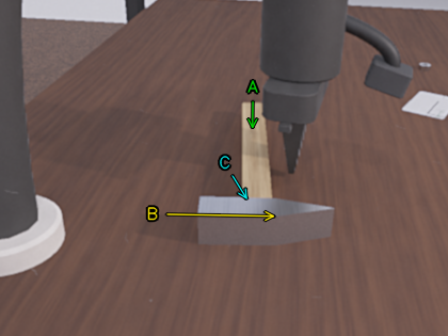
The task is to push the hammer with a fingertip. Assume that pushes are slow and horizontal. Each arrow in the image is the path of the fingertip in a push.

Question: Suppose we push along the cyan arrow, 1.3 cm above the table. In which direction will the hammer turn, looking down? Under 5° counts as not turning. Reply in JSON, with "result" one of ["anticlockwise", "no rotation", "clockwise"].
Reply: {"result": "clockwise"}
